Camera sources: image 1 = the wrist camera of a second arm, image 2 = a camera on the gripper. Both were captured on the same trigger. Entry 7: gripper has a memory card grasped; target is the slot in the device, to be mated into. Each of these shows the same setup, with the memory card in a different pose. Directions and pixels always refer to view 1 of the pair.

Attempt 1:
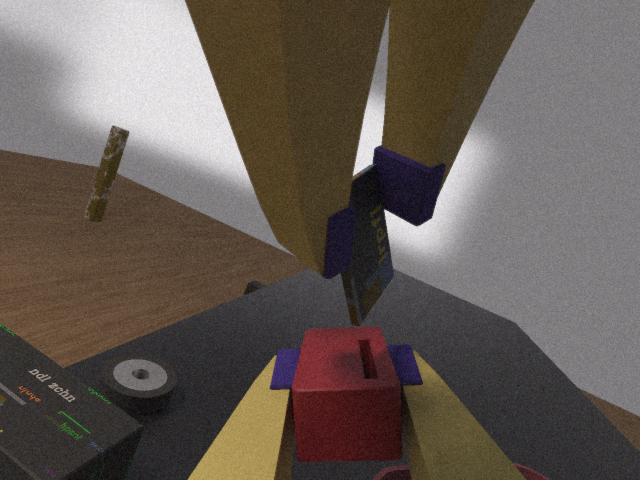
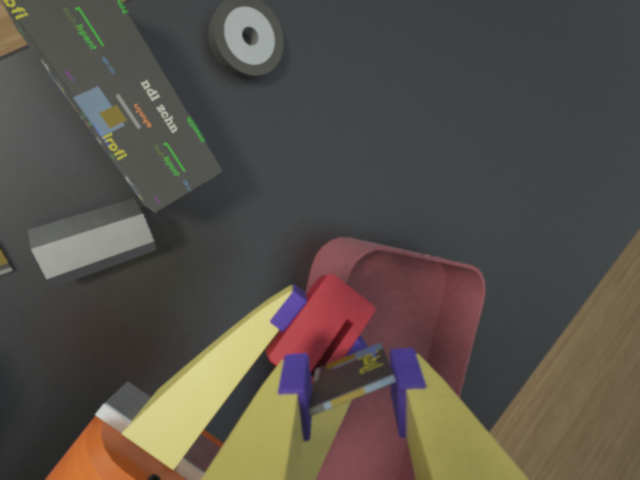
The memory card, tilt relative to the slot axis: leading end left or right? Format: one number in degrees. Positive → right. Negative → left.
7
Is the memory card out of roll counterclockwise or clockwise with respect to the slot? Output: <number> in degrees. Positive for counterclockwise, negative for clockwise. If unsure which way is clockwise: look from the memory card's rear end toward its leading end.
-29
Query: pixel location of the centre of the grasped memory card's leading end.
(374, 298)
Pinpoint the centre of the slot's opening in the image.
(367, 355)
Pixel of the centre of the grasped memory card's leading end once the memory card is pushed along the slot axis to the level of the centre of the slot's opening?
(377, 355)
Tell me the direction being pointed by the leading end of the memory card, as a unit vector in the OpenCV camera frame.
[0.20, 0.91, 0.35]
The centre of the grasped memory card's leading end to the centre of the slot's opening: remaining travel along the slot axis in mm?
14.9 mm

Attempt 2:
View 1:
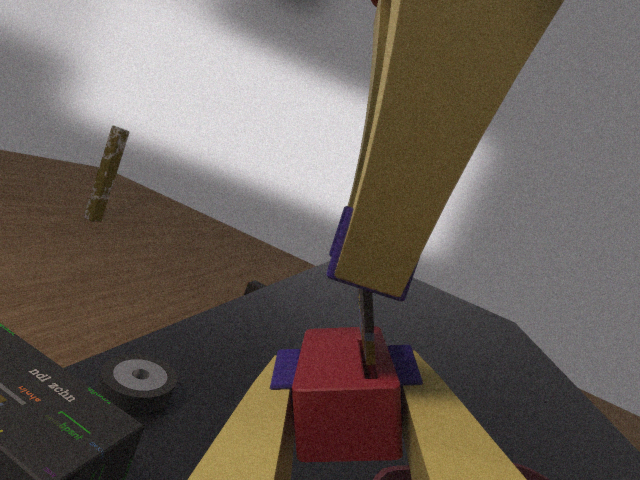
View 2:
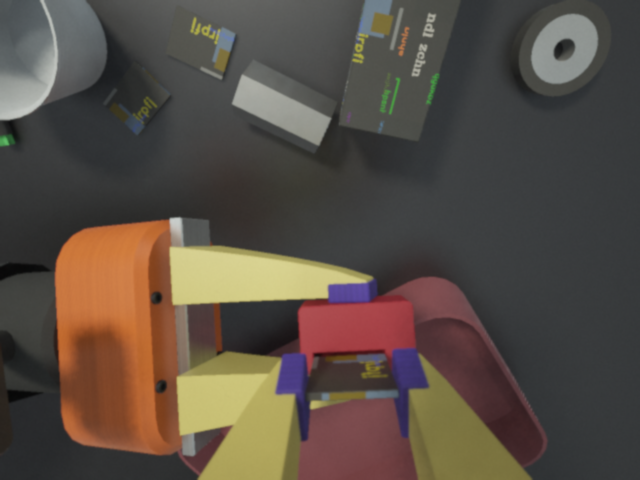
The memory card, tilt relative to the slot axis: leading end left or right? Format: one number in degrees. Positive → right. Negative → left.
0
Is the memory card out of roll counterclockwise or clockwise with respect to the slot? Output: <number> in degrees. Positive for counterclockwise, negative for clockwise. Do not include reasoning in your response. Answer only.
0
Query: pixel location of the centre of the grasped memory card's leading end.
(366, 345)
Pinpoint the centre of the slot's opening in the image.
(367, 355)
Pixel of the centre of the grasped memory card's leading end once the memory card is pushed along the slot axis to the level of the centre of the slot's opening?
(367, 355)
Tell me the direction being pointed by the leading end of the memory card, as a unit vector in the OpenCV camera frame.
[0.06, 0.99, 0.10]
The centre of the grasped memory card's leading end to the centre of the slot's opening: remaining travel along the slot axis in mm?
2.7 mm

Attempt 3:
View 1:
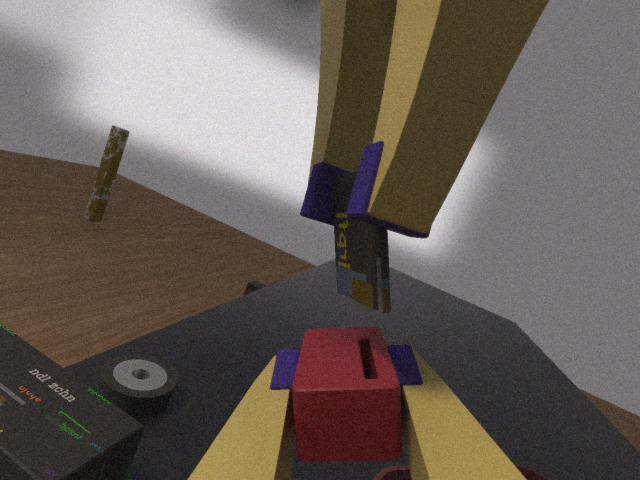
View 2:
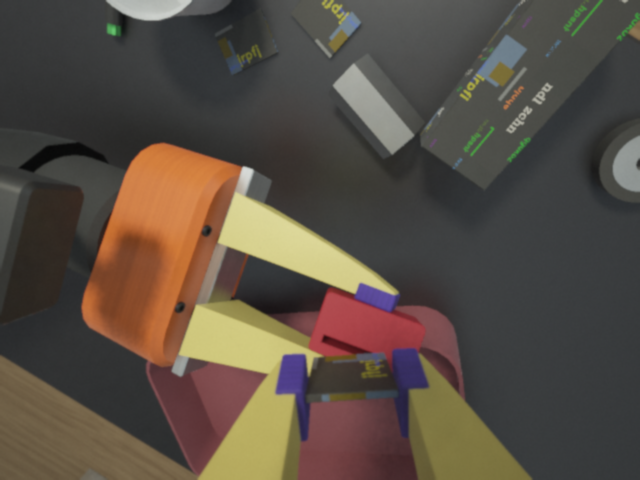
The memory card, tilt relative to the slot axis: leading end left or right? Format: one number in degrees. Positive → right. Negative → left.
0
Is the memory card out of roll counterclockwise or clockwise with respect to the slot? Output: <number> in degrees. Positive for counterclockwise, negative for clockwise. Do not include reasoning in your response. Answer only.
24
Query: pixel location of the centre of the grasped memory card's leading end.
(361, 301)
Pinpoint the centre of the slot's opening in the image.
(367, 355)
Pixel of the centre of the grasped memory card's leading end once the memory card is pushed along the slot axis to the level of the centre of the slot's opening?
(363, 359)
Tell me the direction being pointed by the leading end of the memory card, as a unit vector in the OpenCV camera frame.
[0.06, 0.99, 0.09]
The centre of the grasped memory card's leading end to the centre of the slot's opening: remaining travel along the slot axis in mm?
15.1 mm

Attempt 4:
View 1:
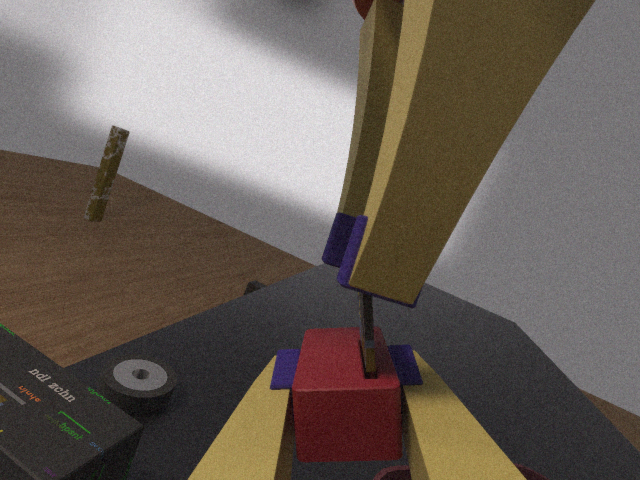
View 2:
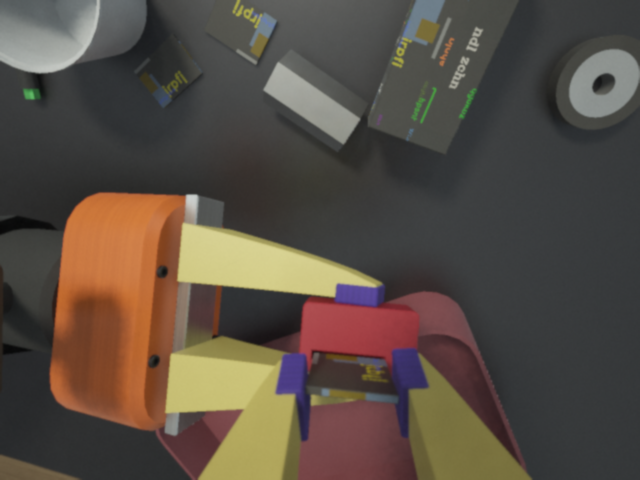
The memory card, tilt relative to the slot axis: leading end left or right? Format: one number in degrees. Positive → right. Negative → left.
0
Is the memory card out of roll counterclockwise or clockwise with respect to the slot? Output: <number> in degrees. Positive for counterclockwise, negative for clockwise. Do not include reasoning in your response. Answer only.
0
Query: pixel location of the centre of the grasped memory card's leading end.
(366, 351)
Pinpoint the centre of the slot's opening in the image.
(367, 355)
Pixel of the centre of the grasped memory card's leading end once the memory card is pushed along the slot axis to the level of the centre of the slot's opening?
(366, 355)
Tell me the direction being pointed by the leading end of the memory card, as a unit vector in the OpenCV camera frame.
[0.06, 0.99, 0.10]
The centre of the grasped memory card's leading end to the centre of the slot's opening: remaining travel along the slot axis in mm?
0.9 mm

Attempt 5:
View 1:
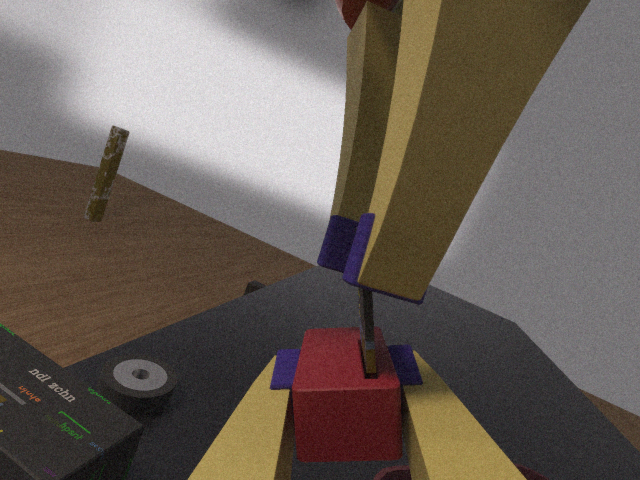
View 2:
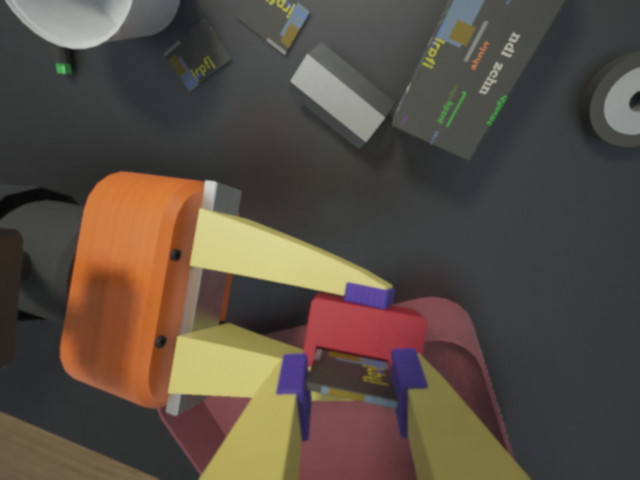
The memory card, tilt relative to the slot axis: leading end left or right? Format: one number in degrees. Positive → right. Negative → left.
0
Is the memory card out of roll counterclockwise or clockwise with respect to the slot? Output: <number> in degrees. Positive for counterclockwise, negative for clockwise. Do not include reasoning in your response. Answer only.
0
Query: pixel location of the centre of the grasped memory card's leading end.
(367, 352)
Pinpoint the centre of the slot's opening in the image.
(367, 355)
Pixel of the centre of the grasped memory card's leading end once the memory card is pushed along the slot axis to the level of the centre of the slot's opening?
(367, 355)
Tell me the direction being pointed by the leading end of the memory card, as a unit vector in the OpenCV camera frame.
[0.06, 0.99, 0.10]
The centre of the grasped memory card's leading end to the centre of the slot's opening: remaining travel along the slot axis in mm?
0.8 mm

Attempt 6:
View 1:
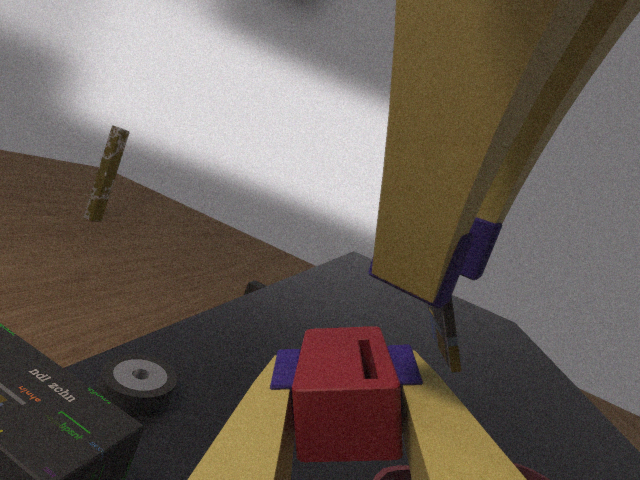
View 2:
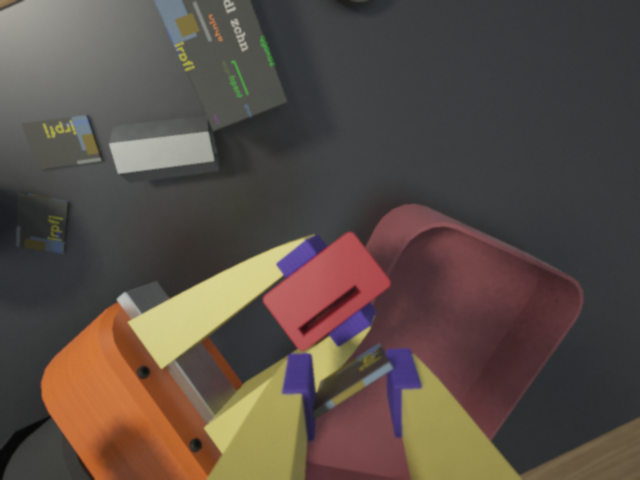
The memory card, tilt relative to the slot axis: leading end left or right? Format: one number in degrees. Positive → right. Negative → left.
6
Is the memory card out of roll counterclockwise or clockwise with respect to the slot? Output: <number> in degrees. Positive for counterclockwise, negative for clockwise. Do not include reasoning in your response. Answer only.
-4
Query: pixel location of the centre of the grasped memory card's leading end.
(444, 352)
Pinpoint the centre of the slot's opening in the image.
(367, 355)
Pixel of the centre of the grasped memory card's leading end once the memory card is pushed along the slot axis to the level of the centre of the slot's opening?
(445, 360)
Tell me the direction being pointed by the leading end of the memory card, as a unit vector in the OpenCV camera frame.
[0.14, 0.99, 0.05]
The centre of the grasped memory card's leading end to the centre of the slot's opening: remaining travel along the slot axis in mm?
2.2 mm
